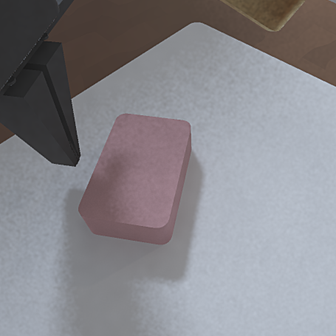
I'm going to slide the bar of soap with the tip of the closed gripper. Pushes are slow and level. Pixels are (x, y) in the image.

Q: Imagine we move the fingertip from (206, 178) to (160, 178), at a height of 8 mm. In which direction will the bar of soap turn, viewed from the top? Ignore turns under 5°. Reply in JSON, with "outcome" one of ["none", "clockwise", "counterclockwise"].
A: {"outcome": "none"}

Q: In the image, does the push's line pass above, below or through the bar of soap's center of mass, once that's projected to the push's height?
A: Through it

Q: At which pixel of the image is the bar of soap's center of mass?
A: (142, 174)
